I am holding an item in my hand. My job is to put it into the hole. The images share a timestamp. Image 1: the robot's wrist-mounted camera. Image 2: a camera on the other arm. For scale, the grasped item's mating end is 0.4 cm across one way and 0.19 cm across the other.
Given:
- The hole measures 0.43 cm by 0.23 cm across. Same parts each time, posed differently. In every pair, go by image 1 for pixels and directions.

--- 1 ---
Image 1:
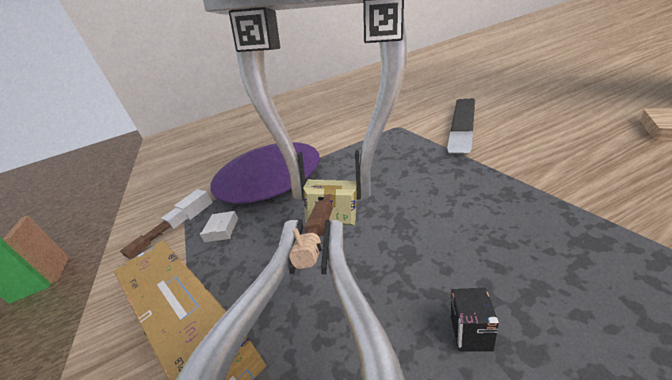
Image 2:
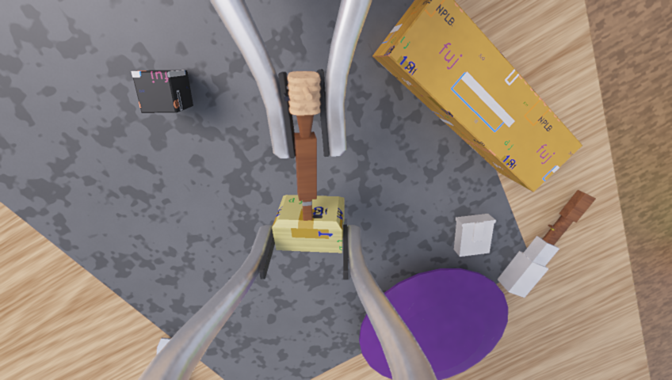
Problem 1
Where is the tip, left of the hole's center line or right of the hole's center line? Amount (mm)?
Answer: Right, 3.2 mm
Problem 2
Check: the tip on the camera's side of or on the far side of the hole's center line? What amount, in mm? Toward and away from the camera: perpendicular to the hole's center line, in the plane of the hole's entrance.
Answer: Camera's side, 3.2 mm

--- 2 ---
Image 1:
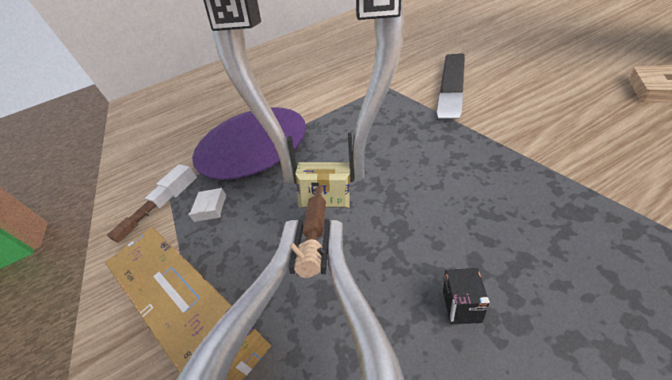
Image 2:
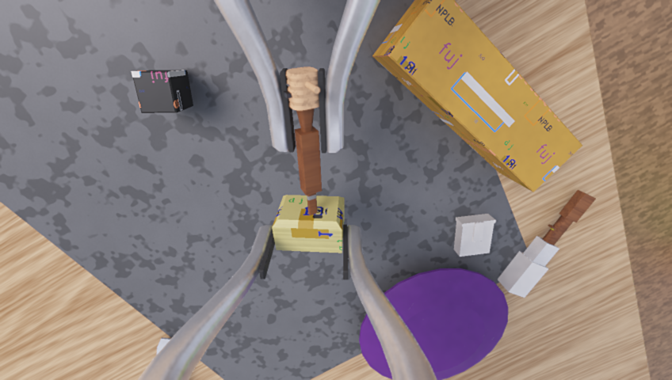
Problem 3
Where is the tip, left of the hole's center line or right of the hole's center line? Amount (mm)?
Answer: Right, 2.6 mm
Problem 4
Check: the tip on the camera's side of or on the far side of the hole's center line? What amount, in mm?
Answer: Far side, 1.4 mm

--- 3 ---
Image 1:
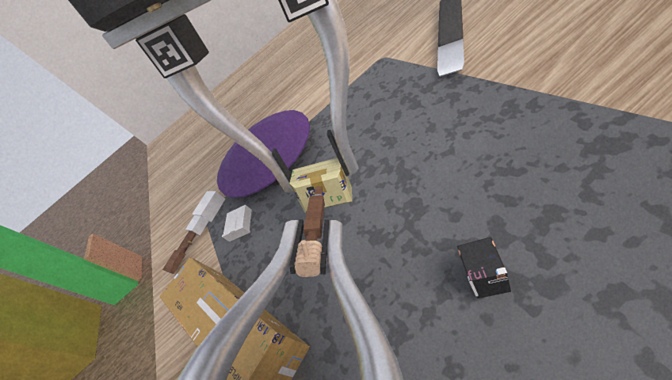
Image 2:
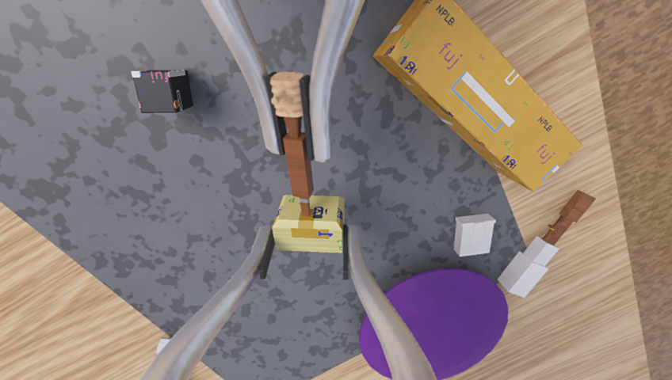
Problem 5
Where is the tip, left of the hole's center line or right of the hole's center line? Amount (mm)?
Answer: Right, 4.7 mm
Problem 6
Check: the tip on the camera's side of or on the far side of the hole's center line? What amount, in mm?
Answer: Camera's side, 1.6 mm

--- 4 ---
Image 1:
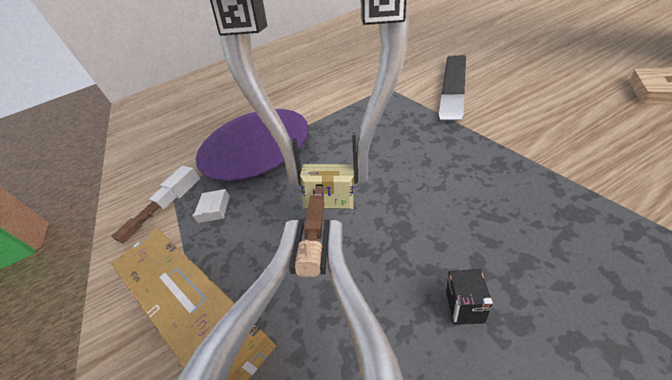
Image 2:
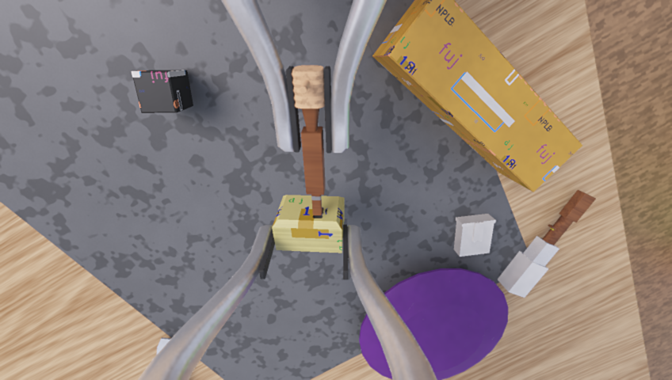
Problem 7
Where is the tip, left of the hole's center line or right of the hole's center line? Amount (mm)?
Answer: 0.0 mm
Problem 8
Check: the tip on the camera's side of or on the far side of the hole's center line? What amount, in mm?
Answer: 0.0 mm

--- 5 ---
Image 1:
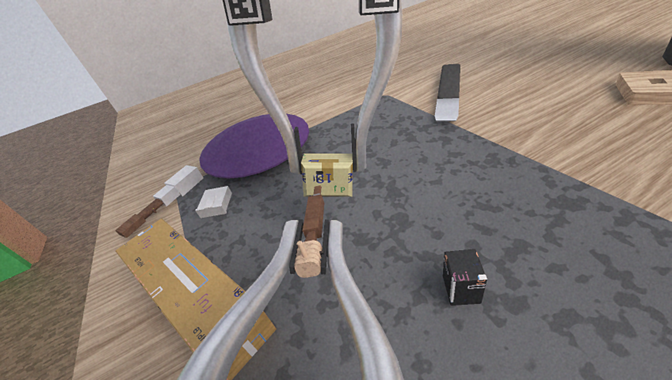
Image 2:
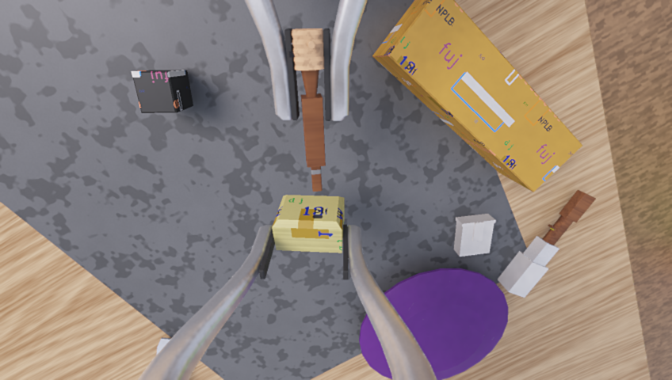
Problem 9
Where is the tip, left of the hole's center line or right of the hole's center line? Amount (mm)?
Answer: Right, 0.6 mm
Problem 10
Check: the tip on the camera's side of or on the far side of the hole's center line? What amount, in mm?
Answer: Far side, 3.2 mm

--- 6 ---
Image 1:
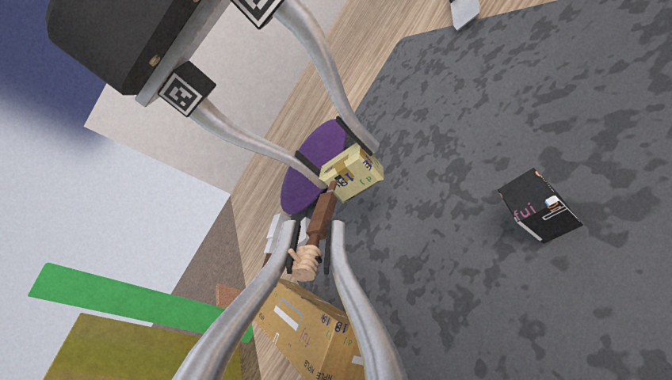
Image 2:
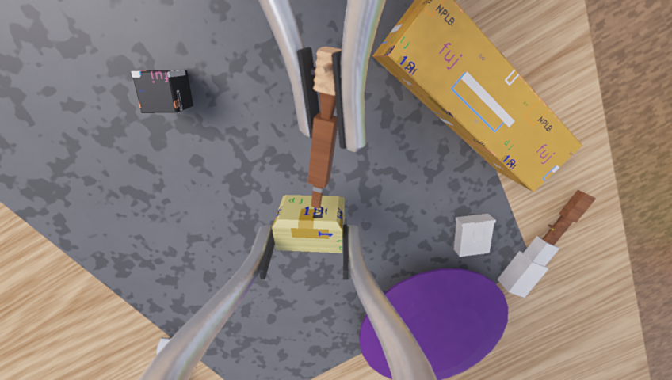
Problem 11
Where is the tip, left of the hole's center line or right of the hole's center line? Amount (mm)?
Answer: Left, 1.9 mm
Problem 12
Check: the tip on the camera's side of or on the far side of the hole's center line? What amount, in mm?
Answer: Camera's side, 1.9 mm
